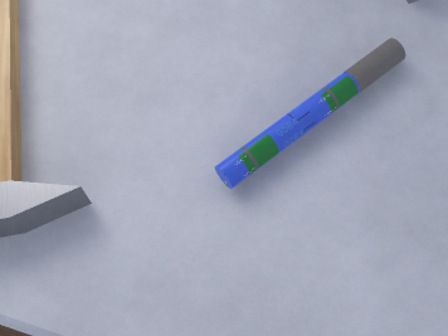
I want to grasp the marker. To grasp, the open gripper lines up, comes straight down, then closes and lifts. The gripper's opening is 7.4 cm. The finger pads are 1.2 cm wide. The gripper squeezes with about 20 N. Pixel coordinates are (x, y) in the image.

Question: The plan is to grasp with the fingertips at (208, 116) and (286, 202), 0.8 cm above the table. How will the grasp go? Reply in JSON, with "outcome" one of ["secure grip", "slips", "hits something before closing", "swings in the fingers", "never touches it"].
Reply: {"outcome": "secure grip"}
